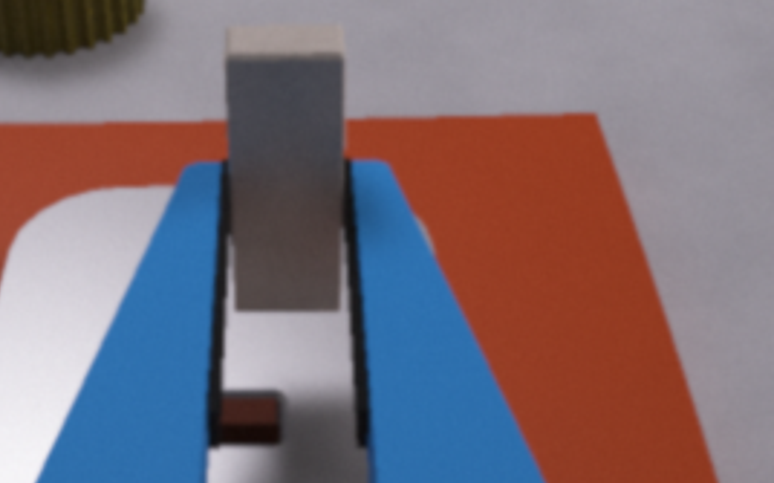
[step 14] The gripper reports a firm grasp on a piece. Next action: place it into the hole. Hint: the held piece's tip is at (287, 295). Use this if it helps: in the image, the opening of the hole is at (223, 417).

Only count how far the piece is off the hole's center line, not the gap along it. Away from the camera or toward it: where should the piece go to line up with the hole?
Toward it

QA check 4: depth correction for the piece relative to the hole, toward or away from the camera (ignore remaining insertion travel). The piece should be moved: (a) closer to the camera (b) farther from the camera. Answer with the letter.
a

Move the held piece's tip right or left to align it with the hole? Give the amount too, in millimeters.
7.1 mm left

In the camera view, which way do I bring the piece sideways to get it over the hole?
To the left
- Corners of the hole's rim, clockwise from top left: (167, 393), (280, 393), (280, 442), (163, 442)
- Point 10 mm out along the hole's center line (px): (219, 348)
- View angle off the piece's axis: 49.3°
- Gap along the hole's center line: 10.4 mm
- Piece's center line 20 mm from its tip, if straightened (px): (285, 135)
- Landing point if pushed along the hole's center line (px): (288, 368)
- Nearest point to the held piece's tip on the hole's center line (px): (219, 345)
